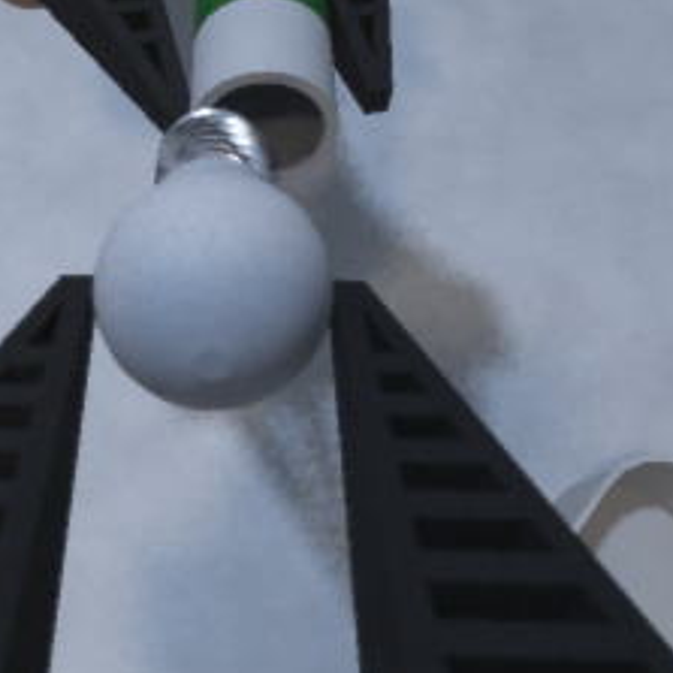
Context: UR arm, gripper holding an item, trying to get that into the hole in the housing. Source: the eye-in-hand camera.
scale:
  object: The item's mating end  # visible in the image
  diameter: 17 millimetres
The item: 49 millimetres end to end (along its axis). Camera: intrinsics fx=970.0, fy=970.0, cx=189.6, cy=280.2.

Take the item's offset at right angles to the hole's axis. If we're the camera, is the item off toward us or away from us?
away from us
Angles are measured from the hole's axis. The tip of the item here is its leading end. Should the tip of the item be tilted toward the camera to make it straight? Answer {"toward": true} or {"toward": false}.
{"toward": true}
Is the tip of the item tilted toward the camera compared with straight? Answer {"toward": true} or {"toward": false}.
{"toward": false}
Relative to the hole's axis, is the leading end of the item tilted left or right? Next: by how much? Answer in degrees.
left, 1°
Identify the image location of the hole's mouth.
(264, 130)
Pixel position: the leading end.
(213, 157)
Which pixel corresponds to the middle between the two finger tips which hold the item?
(212, 292)
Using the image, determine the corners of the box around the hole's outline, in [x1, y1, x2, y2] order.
[203, 82, 325, 173]
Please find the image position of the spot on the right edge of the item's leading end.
(264, 156)
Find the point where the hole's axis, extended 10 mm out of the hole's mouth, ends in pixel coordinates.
(265, 178)
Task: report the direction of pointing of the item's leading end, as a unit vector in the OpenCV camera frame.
[0.02, -0.56, 0.83]
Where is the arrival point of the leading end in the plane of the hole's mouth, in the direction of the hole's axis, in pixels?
(213, 142)
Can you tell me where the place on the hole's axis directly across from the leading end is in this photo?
(264, 145)
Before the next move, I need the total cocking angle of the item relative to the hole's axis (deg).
18°
